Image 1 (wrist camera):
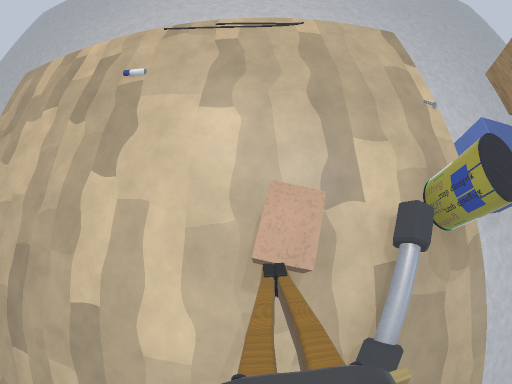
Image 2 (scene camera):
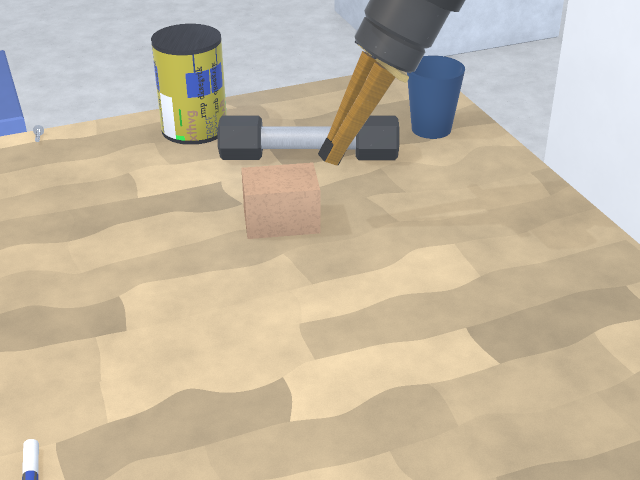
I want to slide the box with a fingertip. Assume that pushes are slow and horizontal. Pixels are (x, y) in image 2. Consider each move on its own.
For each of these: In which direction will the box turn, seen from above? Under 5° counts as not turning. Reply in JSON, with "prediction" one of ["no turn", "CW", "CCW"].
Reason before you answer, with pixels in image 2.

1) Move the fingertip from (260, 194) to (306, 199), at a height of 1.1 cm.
Center of mass: (280, 200)
Looking along the push, its line passes 2.7 cm left of the center of mass.
Pushing on the left turns it clockwise.
Answer: {"prediction": "CW"}

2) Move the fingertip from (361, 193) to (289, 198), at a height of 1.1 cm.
Center of mass: (280, 200)
Looking along the push, its line passes 2.2 cm right of the center of mass.
Pushing on the right turns it counterclockwise.
Answer: {"prediction": "CCW"}
